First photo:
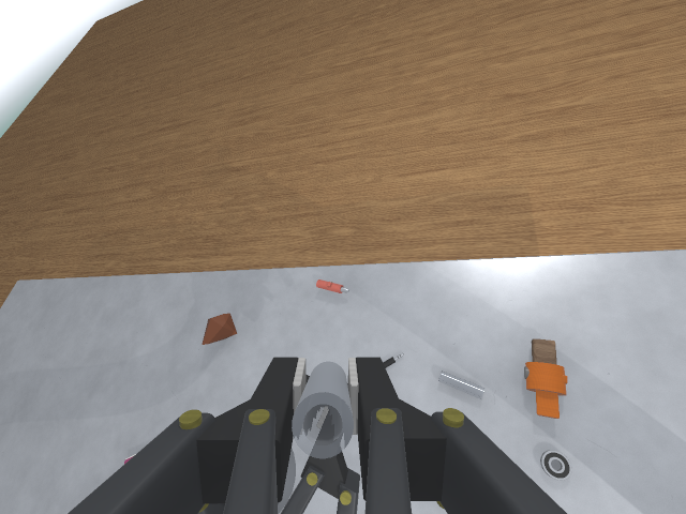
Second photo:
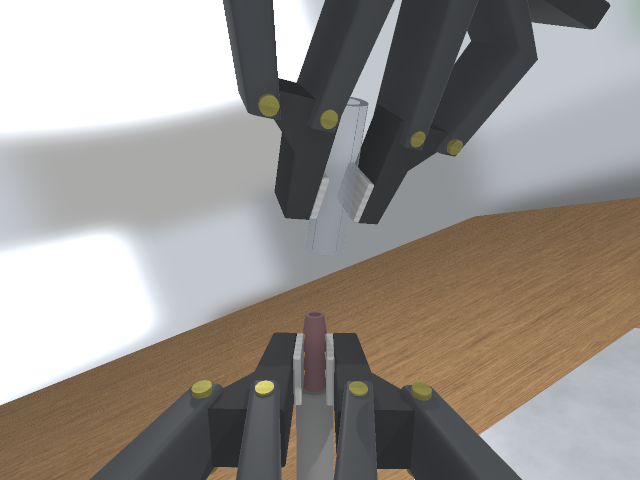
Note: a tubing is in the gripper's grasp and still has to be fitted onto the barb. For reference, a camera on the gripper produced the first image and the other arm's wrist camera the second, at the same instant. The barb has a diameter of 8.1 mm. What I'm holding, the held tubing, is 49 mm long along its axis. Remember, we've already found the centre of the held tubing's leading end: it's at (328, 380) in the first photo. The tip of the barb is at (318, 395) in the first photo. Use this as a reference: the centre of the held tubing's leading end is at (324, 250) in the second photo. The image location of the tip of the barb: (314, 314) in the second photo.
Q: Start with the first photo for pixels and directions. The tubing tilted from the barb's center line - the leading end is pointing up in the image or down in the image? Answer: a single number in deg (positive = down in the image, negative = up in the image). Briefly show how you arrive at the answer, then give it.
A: Leading end at (328, 380)
30 mm back along its center line: (325, 401)
If it were straight, that would be at (317, 382)
The difference has a component of 19.8 px down in the image
At about 3.89 px/mm, that's 19.8 / 3.89 = 5.1 mm
Its rear end leans asin(5.1 / 30) = 10° that way, so its leading end points up in the image
So: -10
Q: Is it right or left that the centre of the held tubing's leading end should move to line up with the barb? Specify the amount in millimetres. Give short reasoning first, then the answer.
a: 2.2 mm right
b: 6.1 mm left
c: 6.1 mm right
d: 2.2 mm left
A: Leading end at (328, 380), barb at (318, 395)
Gap along the axis ≈ 20.3 mm
Pushed straight on, it lands at (333, 379)
Its miss has a component of 14.5 px right
Scale that way ≈ 2.36 px/mm
Offset = 14.5 / 2.36 = 6.1 mm
So: b
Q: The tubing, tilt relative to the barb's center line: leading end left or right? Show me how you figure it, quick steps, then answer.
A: Leading end at (328, 380)
30 mm back along its center line: (325, 401)
If it were straight, that would be at (317, 382)
The difference has a component of 8.6 px right
At about 3.58 px/mm, that's 8.6 / 3.58 = 2.4 mm
Its rear end leans asin(2.4 / 30) = 5° that way, so its leading end points left
So: Left
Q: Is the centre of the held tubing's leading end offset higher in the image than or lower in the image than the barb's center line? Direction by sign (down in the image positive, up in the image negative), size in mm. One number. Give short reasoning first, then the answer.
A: Leading end at (328, 380), barb at (318, 395)
Gap along the axis ≈ 20.3 mm
Pushed straight on, it lands at (333, 379)
Its miss has a component of 15.5 px up in the image
Scale that way ≈ 2.55 px/mm
Offset = 15.5 / 2.55 = 6.1 mm
So: -6.1
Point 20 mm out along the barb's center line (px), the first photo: (311, 398)
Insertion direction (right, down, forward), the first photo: [0.06, 0.34, 0.94]
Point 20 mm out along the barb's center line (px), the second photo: (314, 255)
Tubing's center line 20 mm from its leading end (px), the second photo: (332, 193)
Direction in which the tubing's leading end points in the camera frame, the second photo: [-0.14, 0.96, 0.23]
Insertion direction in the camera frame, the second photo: [0.00, 0.99, 0.12]
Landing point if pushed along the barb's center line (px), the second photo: (323, 306)
